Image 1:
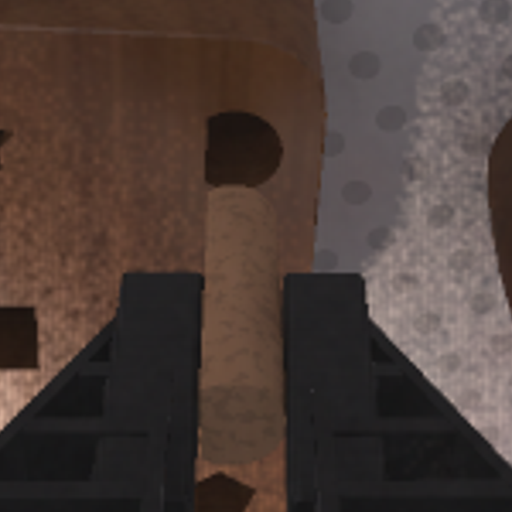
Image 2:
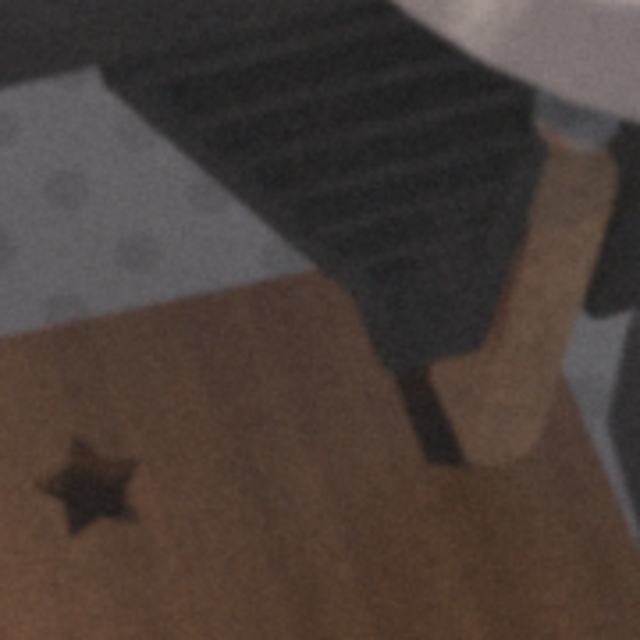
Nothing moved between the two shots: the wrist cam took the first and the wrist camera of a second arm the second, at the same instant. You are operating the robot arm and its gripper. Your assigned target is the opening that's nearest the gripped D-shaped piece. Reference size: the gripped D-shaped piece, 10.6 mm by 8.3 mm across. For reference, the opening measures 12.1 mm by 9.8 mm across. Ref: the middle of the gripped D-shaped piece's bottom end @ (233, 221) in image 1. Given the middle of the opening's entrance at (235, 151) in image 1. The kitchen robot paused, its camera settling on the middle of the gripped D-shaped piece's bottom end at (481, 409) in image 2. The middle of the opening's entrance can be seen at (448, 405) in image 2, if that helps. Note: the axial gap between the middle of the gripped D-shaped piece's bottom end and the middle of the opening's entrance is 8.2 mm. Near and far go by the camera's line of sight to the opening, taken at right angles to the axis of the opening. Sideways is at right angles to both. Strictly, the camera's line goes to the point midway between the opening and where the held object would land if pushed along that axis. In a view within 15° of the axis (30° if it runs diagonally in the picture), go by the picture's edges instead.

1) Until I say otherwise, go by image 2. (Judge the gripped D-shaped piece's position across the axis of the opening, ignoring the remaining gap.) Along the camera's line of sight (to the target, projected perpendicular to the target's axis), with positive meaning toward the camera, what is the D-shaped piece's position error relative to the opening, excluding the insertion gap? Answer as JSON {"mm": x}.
{"mm": 4.0}
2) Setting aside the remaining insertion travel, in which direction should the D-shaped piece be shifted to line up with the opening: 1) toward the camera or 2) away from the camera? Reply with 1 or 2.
2
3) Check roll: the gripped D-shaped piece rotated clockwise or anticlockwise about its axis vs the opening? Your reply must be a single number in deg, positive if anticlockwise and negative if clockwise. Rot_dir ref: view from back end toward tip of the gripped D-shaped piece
2
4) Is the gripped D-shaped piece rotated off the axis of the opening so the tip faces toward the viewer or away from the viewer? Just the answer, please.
toward
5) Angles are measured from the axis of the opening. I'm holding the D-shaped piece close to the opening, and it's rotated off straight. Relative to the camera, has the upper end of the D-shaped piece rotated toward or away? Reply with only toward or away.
away
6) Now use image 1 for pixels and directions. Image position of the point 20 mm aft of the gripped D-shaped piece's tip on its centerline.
(232, 326)
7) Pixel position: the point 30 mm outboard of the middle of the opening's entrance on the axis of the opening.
(232, 308)
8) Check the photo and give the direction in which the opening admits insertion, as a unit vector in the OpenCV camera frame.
[-0.05, -0.53, 0.85]
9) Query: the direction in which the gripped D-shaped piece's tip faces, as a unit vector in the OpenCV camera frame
[-0.06, -0.49, 0.87]
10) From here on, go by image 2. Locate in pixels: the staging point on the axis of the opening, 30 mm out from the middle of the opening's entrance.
(501, 224)
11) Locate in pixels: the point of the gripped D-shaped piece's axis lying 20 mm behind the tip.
(517, 278)
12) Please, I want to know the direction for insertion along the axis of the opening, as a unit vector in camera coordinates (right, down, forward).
[-0.02, 0.61, 0.79]
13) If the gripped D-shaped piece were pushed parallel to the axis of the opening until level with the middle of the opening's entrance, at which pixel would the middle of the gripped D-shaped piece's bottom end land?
(467, 454)
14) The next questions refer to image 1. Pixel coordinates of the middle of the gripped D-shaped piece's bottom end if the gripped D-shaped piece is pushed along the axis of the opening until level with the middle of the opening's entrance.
(233, 183)
